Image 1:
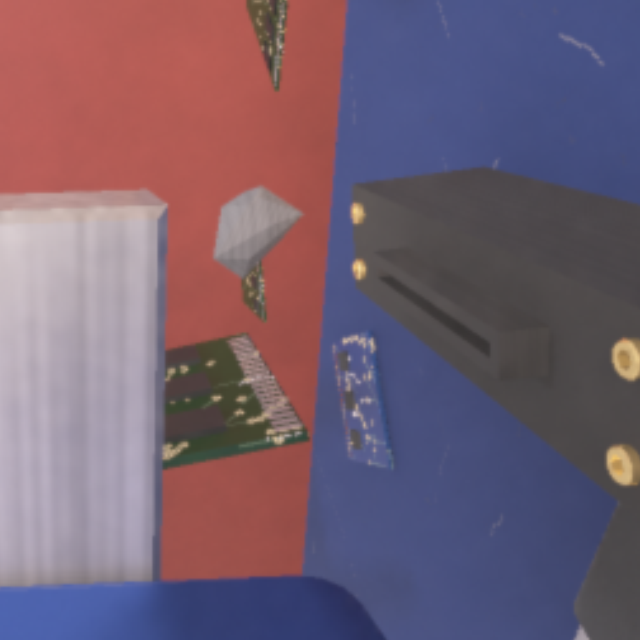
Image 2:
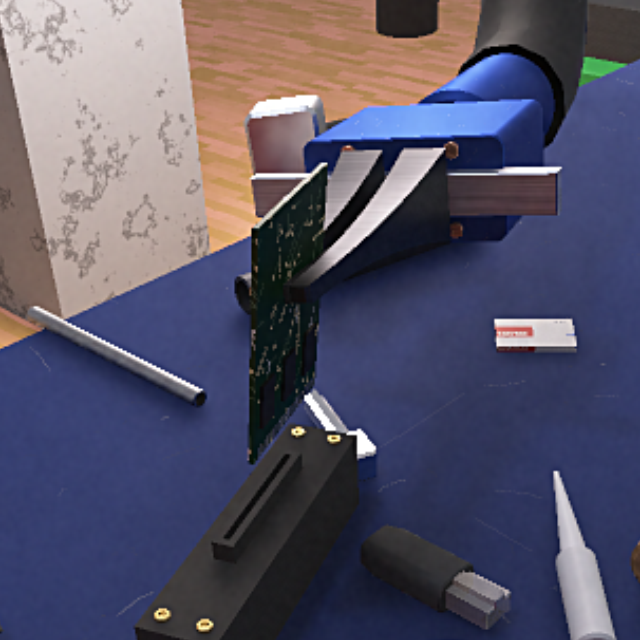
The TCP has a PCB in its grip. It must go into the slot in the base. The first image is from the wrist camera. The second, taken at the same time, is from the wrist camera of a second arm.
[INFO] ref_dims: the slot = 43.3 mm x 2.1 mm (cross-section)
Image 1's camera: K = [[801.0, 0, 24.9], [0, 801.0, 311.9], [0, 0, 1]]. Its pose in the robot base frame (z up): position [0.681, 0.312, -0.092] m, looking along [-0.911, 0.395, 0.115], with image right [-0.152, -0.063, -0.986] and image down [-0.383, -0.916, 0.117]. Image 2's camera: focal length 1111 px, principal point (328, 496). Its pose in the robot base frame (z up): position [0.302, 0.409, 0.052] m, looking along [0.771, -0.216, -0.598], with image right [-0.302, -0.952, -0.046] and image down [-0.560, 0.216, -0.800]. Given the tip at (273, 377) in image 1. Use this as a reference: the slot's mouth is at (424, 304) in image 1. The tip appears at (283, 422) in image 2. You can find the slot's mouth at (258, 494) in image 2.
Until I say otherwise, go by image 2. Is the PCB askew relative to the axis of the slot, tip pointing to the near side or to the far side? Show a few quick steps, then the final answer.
If it were straight, the PCB would be seen about 57° from end-on
It's seen about 55° from end-on
Its rear end leans 57 - 55 = 2° to the near side, so its tip points to the far side
Final answer: far side
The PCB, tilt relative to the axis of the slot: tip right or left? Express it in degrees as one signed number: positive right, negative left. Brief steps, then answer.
Tip at (283, 422)
50 mm back along its center line: (289, 258)
If it were straight, that would be at (269, 254)
The difference has a component of 20.0 px right
At about 4.01 px/mm, that's 20.0 / 4.01 = 5.0 mm
Its rear end leans asin(5.0 / 50) = 6° that way, so its tip points left
Final answer: -6
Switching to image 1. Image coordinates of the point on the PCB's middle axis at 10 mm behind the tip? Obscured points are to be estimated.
(210, 391)
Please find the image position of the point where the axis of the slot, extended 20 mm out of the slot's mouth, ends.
(293, 319)
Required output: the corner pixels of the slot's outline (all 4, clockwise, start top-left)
(377, 266), (490, 343), (490, 358), (377, 277)
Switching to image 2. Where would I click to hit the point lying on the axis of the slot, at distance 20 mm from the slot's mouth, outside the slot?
(252, 437)
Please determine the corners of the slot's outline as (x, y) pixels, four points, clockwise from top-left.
(285, 453), (291, 455), (229, 540), (222, 538)
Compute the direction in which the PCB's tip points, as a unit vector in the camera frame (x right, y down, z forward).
[-0.06, 0.78, 0.63]
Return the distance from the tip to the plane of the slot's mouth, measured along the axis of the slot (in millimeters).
24.4
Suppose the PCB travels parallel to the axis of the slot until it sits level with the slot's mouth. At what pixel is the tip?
(289, 493)
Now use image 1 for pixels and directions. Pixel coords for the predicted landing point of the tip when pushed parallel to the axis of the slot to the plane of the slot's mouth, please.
(434, 360)
